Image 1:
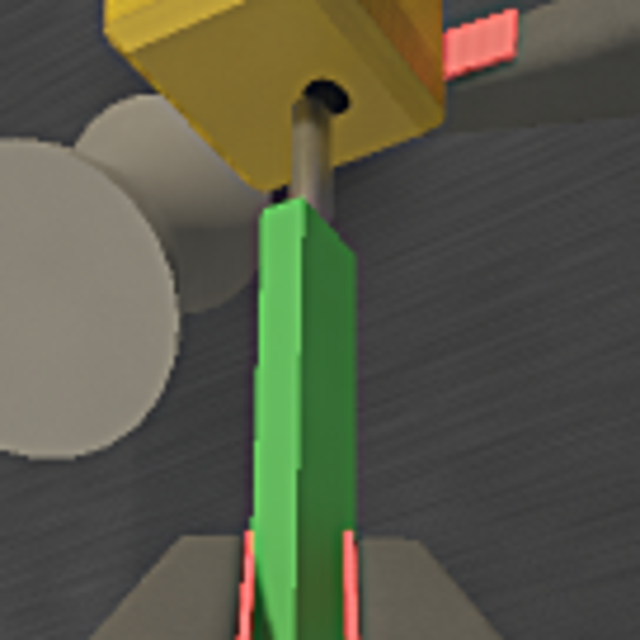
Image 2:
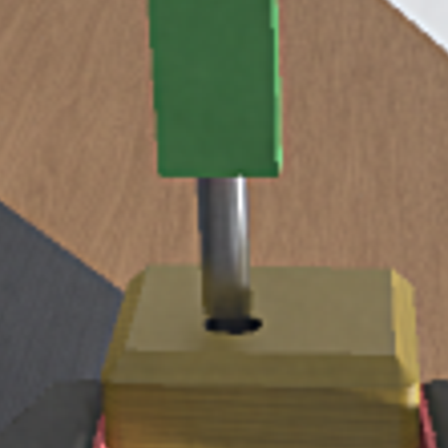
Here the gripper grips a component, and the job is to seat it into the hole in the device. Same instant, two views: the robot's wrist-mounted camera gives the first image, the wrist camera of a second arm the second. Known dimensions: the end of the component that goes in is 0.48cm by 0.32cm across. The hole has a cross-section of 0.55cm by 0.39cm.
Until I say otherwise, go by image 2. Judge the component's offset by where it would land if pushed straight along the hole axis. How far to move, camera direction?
2.1 mm toward the camera.
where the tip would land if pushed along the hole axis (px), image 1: (312, 108)
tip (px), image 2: (227, 312)
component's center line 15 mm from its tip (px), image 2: (220, 167)
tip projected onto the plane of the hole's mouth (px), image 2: (227, 314)
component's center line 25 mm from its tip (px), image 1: (308, 323)
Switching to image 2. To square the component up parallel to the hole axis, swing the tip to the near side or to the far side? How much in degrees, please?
1.4° to the far side
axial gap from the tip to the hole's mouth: 0.2 mm
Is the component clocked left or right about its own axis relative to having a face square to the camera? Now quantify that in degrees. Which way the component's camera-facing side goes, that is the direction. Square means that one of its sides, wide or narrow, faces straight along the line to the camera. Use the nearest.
Unclear from this view: probably between 26.0° left and 13.0° right. A closer look or another angle would help.
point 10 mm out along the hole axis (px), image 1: (326, 178)
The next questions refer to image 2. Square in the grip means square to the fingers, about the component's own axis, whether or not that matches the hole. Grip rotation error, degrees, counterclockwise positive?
+28.6°
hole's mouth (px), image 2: (232, 324)
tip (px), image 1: (312, 110)
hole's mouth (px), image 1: (326, 97)
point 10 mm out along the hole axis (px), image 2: (230, 229)
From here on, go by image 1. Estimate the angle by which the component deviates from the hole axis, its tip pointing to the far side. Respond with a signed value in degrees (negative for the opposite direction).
-2.0
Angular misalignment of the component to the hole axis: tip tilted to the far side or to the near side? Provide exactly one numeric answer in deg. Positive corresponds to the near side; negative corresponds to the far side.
2.0
